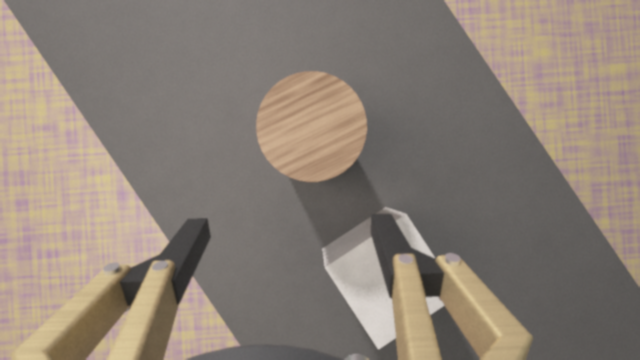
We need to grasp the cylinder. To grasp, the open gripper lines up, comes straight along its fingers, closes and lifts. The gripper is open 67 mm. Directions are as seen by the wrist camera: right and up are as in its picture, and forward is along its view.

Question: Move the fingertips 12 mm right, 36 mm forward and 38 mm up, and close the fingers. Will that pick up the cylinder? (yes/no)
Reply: yes
